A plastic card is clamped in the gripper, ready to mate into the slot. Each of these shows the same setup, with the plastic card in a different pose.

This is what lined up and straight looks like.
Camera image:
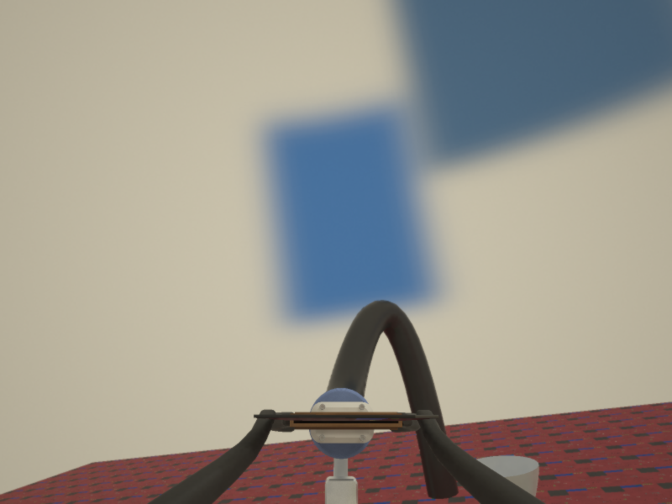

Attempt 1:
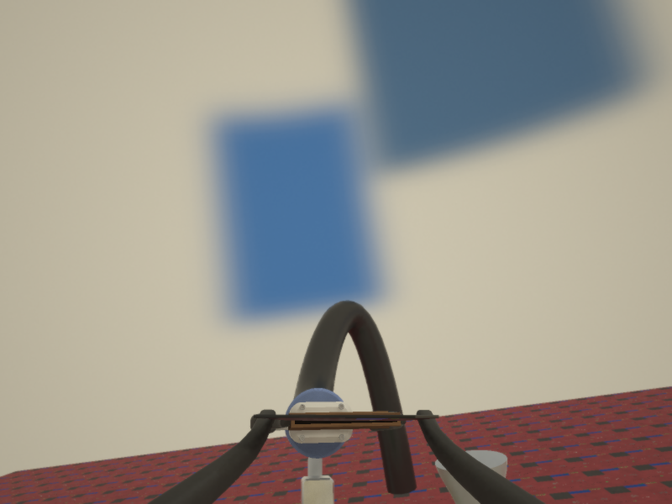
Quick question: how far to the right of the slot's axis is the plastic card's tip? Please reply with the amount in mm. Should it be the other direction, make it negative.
-4.1

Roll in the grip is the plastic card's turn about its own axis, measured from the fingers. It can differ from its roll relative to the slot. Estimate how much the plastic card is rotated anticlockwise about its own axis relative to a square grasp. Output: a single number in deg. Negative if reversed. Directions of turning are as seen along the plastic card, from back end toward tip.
0

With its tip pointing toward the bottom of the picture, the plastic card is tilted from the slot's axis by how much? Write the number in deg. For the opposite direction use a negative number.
0

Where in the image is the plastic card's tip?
(345, 419)

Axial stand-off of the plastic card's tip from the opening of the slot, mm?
Unclear when looking along the axis: about 13 to 39 mm. A side view would help.

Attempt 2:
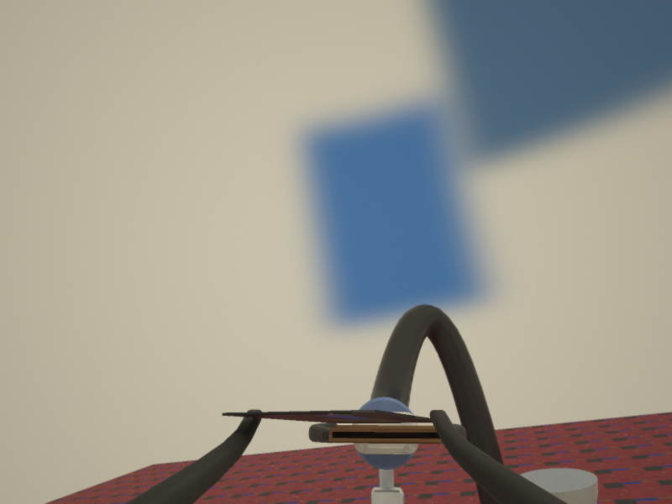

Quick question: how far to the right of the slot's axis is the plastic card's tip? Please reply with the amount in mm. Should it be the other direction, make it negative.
3.3

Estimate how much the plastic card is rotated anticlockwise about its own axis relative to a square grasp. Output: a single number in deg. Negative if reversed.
0

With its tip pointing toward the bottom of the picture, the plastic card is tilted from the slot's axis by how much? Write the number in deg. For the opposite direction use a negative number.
1

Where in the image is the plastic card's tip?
(390, 422)

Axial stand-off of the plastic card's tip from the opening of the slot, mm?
Unclear when looking along the axis: about 13 to 38 mm. A side view would help.
